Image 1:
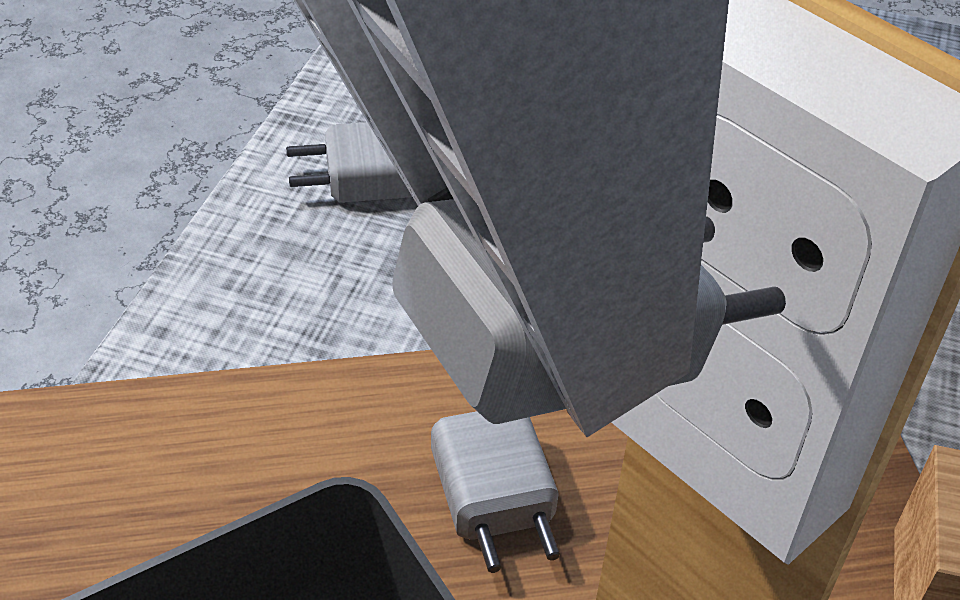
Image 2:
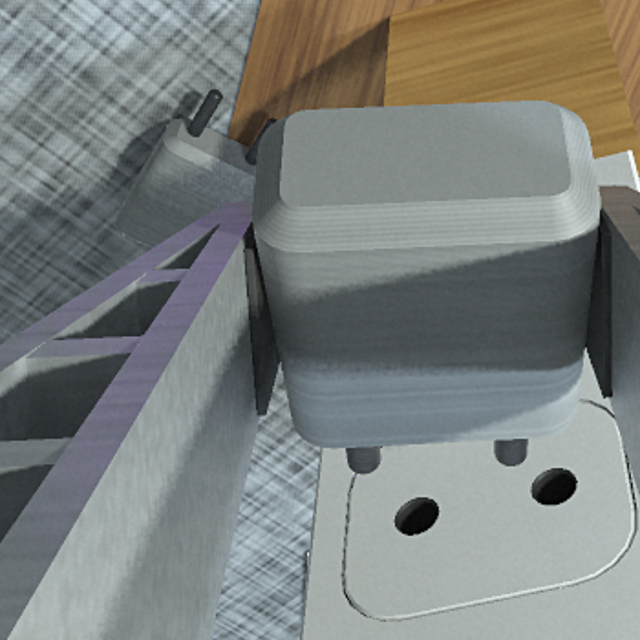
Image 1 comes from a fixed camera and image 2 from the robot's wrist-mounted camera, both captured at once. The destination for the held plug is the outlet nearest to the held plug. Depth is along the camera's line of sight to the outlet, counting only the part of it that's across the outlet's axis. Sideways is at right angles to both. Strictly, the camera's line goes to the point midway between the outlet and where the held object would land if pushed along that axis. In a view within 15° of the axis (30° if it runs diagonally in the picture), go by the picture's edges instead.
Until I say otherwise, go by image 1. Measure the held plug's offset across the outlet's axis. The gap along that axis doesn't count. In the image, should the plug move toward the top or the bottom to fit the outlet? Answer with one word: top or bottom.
top
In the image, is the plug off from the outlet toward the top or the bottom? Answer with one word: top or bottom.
bottom
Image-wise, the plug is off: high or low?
Low
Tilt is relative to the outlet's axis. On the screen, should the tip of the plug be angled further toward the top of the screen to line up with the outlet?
Yes
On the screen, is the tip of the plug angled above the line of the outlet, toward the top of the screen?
No
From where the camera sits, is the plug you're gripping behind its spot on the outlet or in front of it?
In front
